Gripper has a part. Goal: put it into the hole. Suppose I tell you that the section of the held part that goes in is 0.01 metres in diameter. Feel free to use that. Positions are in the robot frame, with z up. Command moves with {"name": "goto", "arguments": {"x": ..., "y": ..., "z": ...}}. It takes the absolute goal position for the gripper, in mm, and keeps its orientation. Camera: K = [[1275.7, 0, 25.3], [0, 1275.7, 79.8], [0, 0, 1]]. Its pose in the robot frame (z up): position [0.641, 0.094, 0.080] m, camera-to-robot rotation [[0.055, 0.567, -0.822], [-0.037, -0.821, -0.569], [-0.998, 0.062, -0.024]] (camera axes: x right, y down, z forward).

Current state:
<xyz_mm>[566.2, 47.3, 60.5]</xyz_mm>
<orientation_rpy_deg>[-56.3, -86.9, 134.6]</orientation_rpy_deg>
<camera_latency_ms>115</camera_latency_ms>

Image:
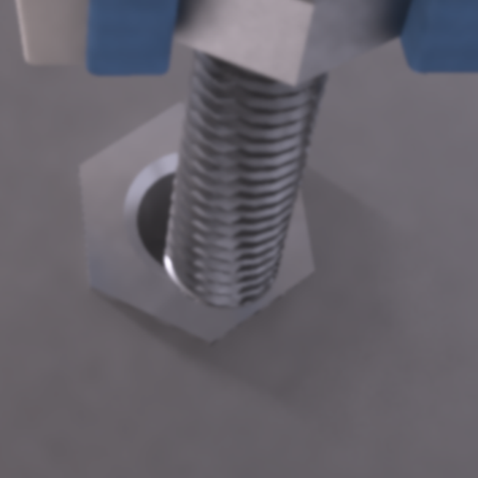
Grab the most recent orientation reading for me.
[-56.3, -86.9, 134.6]
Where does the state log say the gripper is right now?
[566.2, 47.3, 60.5]
